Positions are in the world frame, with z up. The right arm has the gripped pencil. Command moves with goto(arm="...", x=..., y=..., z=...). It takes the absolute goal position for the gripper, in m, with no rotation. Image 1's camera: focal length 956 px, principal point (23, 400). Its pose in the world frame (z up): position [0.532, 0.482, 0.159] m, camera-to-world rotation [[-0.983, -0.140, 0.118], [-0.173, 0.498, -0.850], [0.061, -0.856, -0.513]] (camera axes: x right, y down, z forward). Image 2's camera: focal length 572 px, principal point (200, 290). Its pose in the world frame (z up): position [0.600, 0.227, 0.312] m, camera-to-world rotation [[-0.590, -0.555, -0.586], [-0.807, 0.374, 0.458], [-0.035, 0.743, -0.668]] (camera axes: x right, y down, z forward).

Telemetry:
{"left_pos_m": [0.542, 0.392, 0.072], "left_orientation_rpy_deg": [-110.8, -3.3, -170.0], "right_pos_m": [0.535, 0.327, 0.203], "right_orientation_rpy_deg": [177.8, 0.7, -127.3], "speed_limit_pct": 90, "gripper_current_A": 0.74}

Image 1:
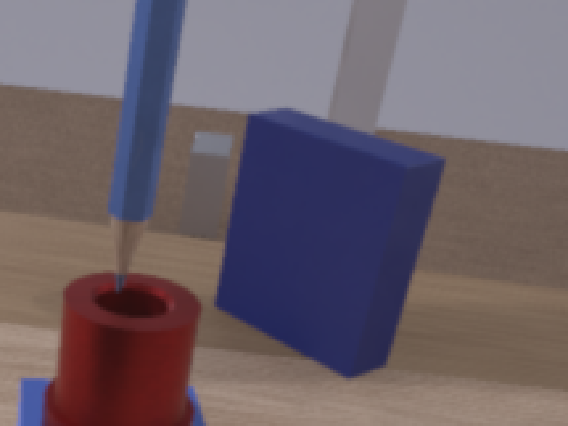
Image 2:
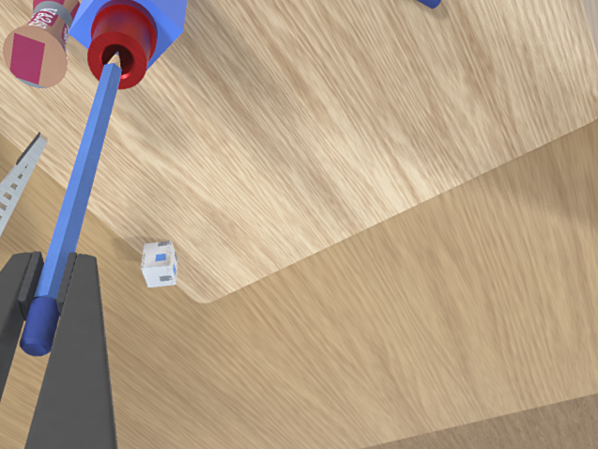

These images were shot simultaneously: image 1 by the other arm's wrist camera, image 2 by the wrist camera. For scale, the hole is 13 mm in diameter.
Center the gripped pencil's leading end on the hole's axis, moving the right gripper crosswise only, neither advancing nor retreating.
goto(arm="right", x=0.532, y=0.330, z=0.203)
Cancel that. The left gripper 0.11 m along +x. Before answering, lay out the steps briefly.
Now at [0.542, 0.392, 0.072]
Move by [0.110, 0.000, 0.000]
x: 0.542 + 0.110 = 0.652
y: 0.392 + 0.000 = 0.392
z: 0.072 + 0.000 = 0.072
Answer: goto(arm="left", x=0.652, y=0.392, z=0.072)
